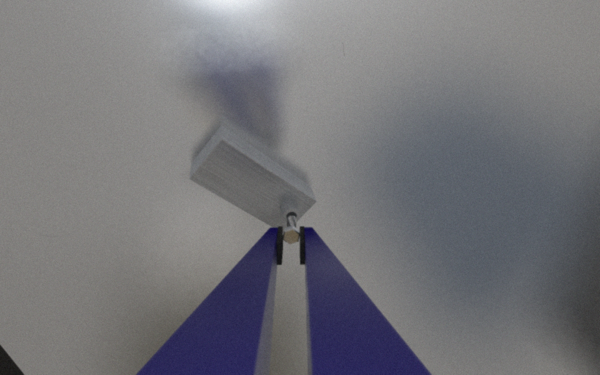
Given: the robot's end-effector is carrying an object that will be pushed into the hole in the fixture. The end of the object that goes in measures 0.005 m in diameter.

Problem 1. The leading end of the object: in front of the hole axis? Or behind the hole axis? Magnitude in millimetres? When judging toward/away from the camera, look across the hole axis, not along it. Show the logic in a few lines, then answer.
Tip at (291, 219), hole at (291, 216)
Gap along the axis ≈ 10.3 mm
Pushed straight in, it lands at (288, 208)
Its miss has a component of 8.2 px toward the viewer
Scale that way ≈ 1.45 px/mm
Offset = 8.2 / 1.45 = 5.7 mm
Final answer: in front, 5.7 mm
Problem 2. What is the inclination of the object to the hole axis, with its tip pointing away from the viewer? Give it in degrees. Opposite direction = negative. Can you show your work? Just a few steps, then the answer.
If it were straight, the object would be seen about 38° from end-on
It's seen about 24° from end-on
Its tail end leans 38 - 24 = 14° toward the viewer, so its tip points away from the viewer
Final answer: 14
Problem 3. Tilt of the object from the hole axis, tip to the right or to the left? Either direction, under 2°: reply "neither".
right
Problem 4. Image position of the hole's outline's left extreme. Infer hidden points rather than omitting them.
(286, 217)
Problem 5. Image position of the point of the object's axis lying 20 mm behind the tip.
(291, 236)
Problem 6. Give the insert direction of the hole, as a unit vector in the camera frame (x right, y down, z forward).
[-0.17, -0.52, 0.84]
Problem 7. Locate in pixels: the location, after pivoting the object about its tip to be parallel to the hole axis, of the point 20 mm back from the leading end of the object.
(298, 244)
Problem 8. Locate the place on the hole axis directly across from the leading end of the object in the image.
(294, 227)
